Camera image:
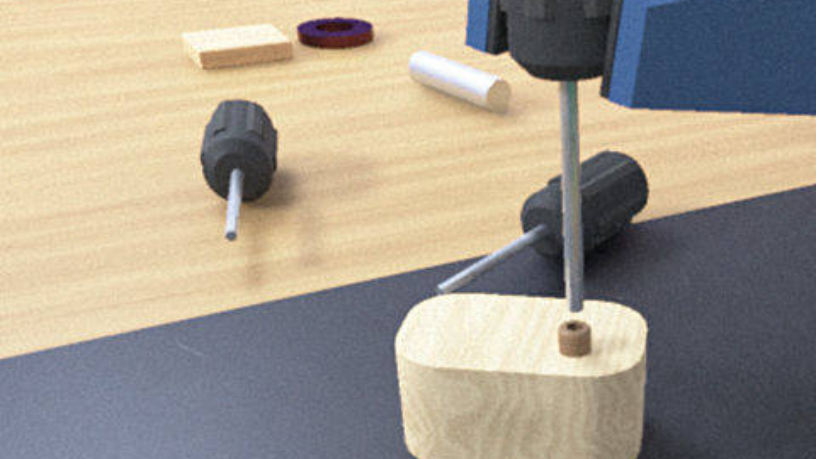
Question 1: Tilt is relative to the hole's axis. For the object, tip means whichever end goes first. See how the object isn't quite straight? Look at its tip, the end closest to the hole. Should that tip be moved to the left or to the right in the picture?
Left
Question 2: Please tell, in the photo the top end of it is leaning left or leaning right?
left
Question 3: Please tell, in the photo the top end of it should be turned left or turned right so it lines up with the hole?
right
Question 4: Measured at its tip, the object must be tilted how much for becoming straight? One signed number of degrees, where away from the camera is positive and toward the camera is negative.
+4°
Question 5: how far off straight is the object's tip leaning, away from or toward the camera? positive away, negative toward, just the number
-4°
